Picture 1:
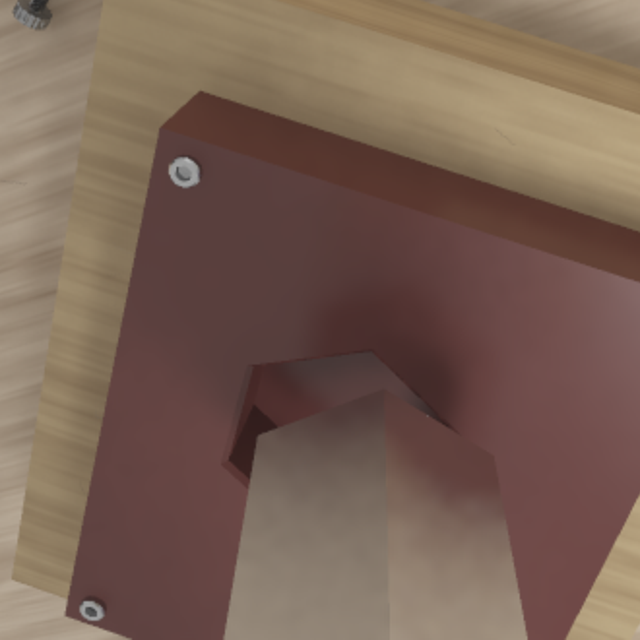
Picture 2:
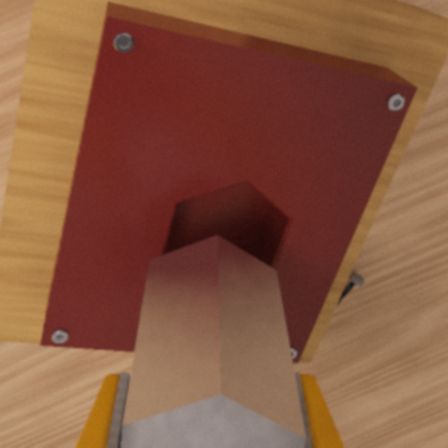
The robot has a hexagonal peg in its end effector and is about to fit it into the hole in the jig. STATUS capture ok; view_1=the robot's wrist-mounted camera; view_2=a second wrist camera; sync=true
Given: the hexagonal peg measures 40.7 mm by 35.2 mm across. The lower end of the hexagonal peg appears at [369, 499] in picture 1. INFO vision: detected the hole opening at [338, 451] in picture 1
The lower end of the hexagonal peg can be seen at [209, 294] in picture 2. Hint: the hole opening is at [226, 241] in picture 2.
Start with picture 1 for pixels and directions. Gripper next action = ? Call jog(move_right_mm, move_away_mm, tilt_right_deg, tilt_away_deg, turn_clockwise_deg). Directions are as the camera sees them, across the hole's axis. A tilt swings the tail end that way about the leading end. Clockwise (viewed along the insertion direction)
jog(-6.8, 6.7, -9, 2, 9)
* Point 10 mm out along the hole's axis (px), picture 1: [326, 491]
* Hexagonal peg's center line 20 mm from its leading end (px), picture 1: [369, 604]
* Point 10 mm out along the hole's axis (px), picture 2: [233, 261]
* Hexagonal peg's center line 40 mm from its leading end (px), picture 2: [209, 428]
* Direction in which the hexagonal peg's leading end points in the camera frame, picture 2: [0.00, -0.39, 0.92]
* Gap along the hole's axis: 0.017 m
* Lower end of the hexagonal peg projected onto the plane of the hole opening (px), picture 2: [200, 257]
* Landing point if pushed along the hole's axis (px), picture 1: [385, 432]
